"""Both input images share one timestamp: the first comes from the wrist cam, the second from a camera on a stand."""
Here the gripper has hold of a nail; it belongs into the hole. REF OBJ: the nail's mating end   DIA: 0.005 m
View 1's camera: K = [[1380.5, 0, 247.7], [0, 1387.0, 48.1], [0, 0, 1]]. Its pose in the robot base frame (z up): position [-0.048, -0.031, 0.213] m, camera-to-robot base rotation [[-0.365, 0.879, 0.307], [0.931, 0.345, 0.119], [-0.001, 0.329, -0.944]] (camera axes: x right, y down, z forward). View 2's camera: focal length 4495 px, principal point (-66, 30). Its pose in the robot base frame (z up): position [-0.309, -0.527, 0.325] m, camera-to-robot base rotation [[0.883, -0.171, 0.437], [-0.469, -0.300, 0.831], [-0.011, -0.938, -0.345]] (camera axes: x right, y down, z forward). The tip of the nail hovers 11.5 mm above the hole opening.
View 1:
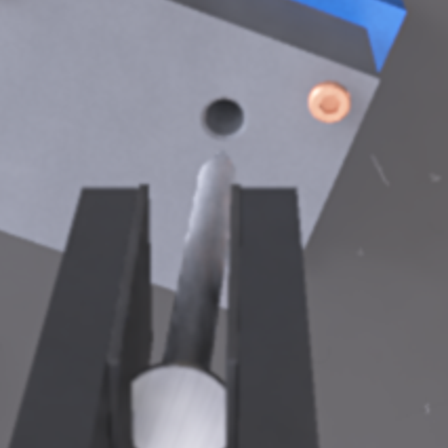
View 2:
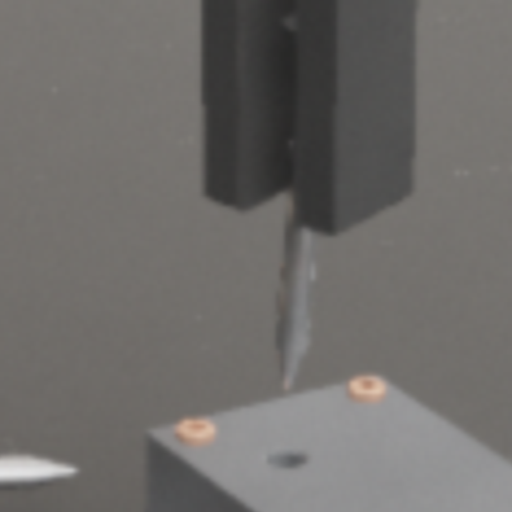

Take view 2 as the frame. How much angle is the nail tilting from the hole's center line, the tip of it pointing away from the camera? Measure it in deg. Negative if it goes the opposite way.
0
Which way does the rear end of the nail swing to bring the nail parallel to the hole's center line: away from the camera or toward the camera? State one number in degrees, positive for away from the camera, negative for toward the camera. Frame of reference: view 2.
0
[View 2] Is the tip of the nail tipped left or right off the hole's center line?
left
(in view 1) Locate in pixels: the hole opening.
(224, 118)
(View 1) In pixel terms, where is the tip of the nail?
(223, 152)
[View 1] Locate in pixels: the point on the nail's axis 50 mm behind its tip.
(186, 363)
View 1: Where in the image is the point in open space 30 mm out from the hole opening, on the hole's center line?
(220, 211)
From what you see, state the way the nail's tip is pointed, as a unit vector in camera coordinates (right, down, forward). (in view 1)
[0.06, -0.36, 0.93]
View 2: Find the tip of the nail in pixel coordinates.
(287, 388)
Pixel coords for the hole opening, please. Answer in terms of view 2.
(285, 457)
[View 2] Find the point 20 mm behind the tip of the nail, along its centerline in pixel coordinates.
(298, 266)
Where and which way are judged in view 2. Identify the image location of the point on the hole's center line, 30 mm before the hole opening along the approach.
(288, 275)
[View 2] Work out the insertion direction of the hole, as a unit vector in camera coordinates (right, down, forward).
[0.01, 0.94, 0.35]
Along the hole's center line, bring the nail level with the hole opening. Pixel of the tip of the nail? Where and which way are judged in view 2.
(286, 457)
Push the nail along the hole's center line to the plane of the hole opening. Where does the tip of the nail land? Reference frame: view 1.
(224, 119)
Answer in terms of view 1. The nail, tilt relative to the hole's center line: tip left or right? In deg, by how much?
right, 3°
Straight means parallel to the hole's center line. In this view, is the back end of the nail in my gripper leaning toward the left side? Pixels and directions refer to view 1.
Yes
